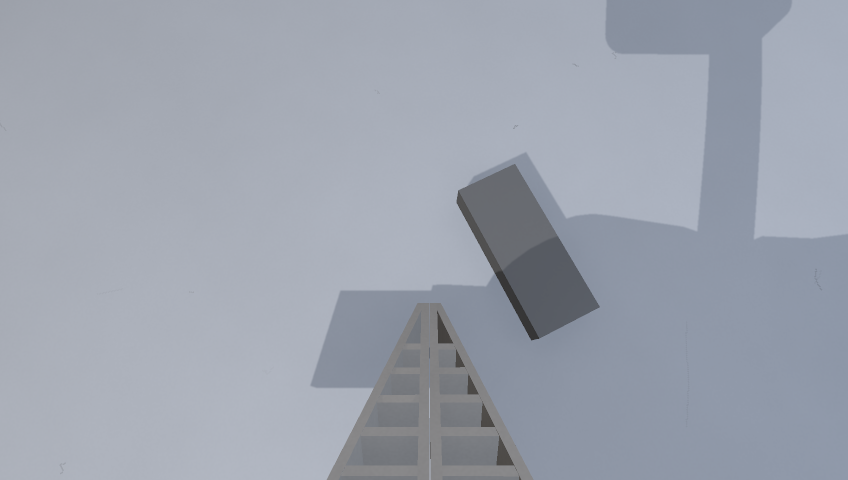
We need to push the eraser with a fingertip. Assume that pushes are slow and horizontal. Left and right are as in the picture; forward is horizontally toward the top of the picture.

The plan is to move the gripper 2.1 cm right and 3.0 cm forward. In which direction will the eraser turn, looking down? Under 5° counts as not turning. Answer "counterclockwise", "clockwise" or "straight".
clockwise

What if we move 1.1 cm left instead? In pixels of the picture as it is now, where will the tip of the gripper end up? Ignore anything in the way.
(393, 318)
